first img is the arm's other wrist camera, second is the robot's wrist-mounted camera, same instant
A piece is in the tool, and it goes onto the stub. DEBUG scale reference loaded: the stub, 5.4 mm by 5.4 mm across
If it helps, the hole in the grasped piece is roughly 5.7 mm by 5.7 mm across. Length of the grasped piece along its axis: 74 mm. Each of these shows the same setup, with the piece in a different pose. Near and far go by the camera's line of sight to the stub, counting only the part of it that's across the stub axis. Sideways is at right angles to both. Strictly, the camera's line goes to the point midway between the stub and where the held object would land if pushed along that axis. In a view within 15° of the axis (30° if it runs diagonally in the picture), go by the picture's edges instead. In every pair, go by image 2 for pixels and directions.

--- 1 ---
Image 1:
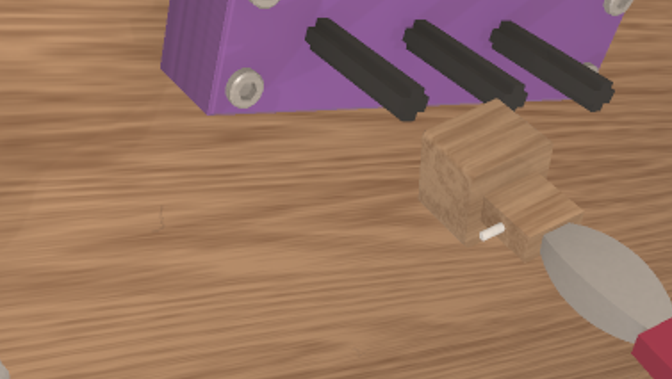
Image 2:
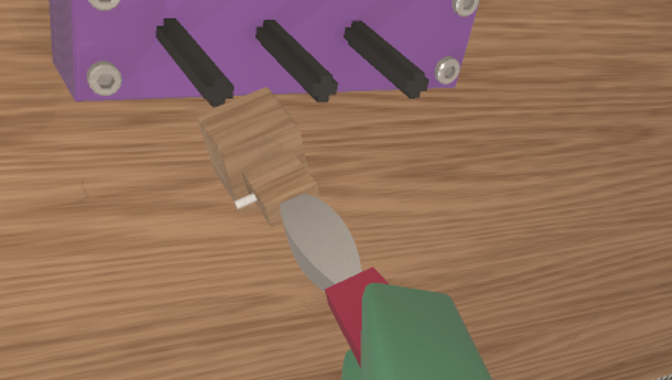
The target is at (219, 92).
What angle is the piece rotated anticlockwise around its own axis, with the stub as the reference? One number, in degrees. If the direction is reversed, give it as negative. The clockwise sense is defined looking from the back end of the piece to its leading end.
21

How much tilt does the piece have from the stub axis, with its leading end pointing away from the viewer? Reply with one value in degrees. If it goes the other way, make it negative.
-2

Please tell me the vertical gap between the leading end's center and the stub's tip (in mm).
12.4 mm

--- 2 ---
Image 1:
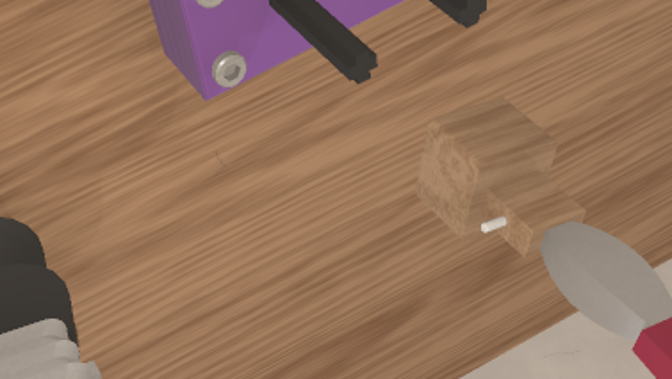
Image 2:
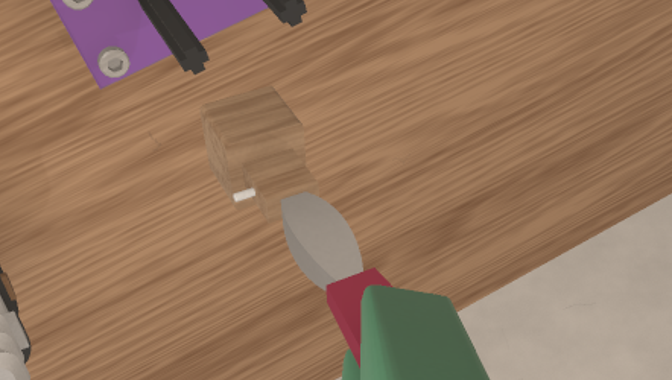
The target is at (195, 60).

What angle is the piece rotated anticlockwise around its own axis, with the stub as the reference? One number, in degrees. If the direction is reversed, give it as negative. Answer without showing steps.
-12

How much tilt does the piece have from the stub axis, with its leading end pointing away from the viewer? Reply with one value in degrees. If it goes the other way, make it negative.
0

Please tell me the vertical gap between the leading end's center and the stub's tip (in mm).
27.4 mm

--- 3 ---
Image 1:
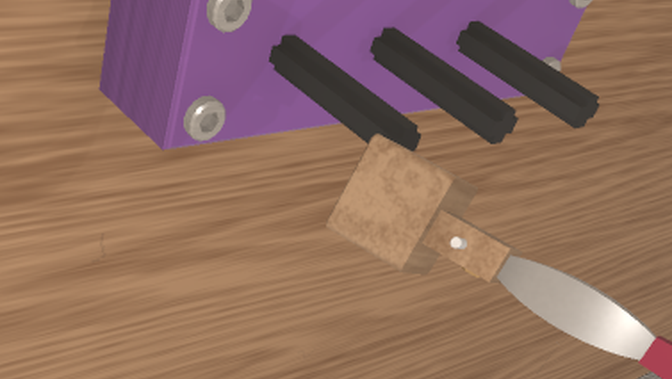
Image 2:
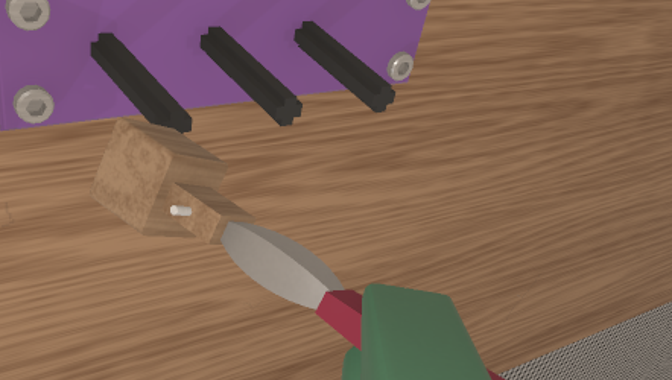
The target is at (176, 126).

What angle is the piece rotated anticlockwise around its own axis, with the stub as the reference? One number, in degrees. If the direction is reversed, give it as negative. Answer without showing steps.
-25

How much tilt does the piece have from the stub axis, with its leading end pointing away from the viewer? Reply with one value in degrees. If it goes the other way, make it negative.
-10

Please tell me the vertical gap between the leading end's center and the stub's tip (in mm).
2.4 mm
